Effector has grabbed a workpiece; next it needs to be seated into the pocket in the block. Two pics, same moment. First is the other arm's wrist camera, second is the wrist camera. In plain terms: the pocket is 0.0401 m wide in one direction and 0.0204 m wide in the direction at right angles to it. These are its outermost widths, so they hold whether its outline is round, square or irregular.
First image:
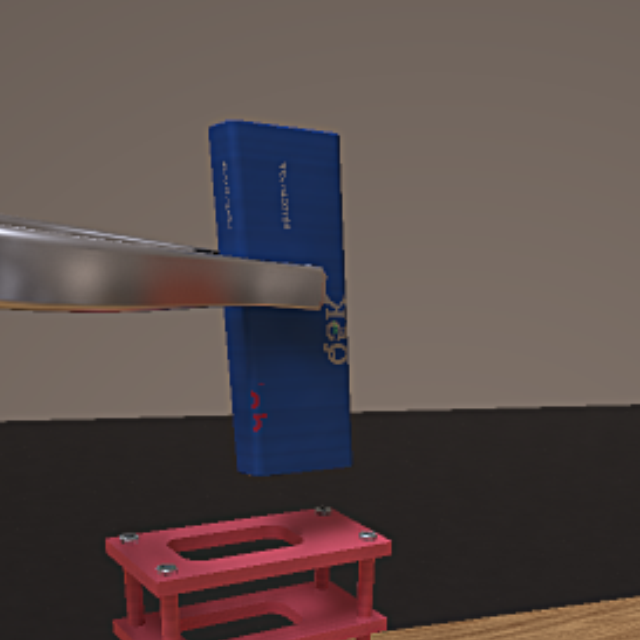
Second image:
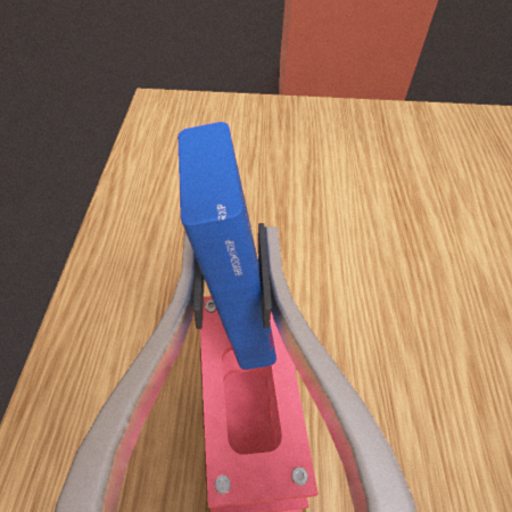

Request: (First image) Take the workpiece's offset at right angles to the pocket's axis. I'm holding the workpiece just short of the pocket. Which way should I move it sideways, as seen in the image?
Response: Left.
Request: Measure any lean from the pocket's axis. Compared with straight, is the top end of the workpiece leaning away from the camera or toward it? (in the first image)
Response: Away
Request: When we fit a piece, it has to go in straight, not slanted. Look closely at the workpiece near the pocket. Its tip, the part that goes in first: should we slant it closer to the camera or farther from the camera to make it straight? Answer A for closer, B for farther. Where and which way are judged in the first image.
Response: B
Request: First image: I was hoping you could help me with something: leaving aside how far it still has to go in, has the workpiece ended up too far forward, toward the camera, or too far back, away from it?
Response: back
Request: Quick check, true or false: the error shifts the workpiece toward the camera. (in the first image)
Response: False
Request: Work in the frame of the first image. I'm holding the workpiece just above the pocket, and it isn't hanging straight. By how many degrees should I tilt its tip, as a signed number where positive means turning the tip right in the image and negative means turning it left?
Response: -4°
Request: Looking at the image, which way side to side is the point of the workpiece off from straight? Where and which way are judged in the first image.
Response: Right
